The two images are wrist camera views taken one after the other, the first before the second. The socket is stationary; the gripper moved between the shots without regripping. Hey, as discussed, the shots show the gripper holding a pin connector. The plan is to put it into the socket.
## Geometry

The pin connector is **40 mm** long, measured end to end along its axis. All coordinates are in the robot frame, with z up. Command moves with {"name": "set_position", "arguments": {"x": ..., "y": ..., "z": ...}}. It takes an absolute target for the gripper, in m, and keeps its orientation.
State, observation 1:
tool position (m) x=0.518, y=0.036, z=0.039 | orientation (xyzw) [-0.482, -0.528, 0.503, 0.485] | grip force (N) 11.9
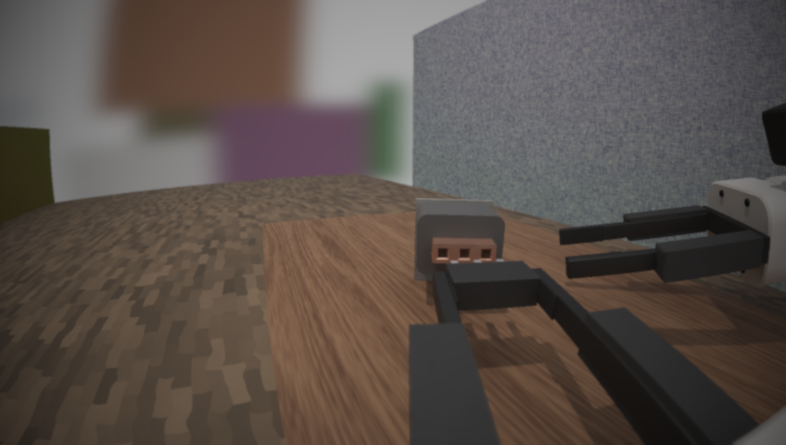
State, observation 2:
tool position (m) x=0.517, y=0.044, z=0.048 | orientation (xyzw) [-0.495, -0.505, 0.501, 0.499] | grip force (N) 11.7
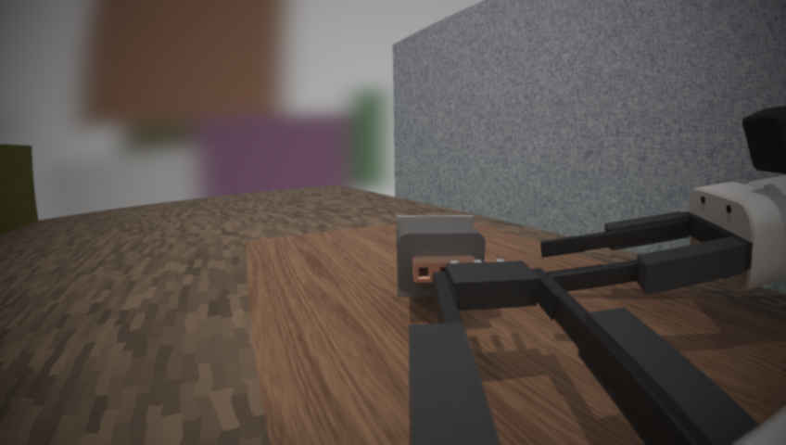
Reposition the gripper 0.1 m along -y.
{"name": "set_position", "arguments": {"x": 0.517, "y": -0.056, "z": 0.048}}

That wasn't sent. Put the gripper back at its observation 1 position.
{"name": "set_position", "arguments": {"x": 0.518, "y": 0.036, "z": 0.039}}
